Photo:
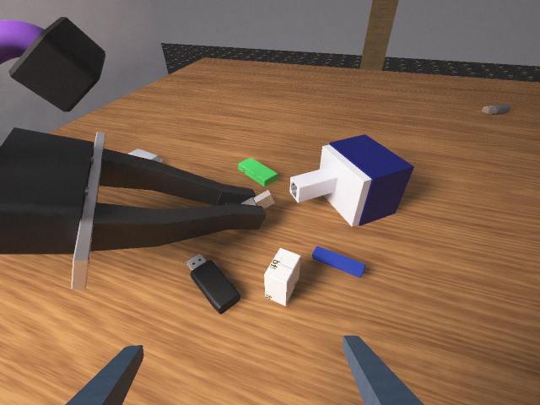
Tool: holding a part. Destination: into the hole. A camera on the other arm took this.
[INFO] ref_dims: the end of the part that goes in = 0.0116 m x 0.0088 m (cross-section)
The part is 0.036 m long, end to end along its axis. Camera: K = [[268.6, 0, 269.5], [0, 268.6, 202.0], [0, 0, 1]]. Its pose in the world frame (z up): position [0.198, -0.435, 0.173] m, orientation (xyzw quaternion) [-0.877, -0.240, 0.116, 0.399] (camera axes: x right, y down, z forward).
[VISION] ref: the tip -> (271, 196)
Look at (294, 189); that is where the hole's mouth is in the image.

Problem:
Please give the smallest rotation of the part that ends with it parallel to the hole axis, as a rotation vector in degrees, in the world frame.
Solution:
[-16, 12, 2]

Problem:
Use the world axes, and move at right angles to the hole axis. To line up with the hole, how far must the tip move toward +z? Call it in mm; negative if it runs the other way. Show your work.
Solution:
Move toward the bottom of the picture ≈ 0.1 mm, along [0.54, -0.39, -0.74]
Move away from the viewer ≈ -4.3 mm, along [-0.60, 0.44, -0.67]
z: 0.1 × -0.74 + -4.3 × -0.67 = 2.8 mm
Answer: 2.8

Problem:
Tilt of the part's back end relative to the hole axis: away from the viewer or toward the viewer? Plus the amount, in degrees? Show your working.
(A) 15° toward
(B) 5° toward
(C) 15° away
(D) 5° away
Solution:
If it were straight, the part would be seen about 72° from end-on
It's seen about 87° from end-on
Its back end leans 87 - 72 = 15° away from the viewer, so its tip points toward the viewer
Answer: C

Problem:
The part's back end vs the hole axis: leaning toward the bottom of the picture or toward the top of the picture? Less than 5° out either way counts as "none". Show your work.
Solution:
Tip at (271, 196)
10 mm back along its center line: (261, 201)
If it were straight, that would be at (261, 199)
The difference has a component of 2.7 px toward the bottom of the picture
At about 1.16 px/mm, that's 2.7 / 1.16 = 2.3 mm
Its back end leans asin(2.3 / 10) = 13° that way, so its tip points toward the top of the picture
Answer: Down

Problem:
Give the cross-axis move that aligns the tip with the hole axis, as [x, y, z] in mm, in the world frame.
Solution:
[2.7, -1.9, 2.8]
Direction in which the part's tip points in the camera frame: [0.87, -0.49, 0.03]
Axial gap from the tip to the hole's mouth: 20.1 mm
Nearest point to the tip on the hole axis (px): (273, 195)
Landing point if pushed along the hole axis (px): (292, 190)
